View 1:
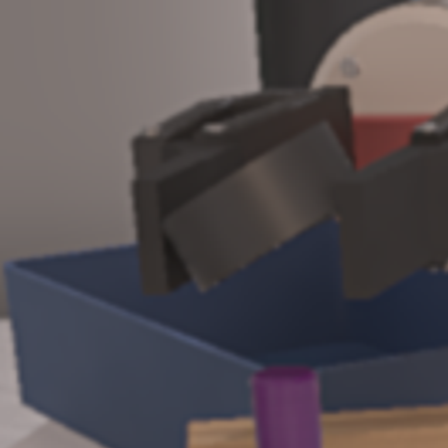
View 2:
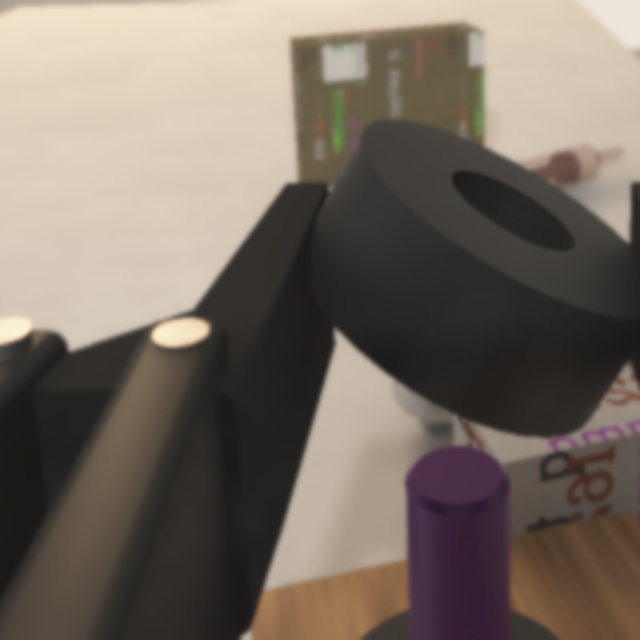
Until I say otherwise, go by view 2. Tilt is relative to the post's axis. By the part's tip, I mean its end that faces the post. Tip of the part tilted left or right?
Left
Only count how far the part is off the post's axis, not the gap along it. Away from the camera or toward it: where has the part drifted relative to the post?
Toward it
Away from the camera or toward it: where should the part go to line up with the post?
Away from it
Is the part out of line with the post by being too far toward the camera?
Yes
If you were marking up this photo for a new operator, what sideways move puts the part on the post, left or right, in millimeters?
Right, 1 mm
